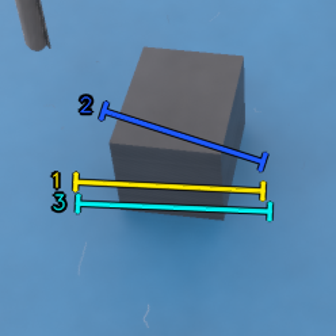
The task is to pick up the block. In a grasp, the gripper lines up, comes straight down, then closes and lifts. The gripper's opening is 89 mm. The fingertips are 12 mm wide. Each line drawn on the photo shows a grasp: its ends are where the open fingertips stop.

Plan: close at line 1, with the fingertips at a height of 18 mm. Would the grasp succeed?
Yes
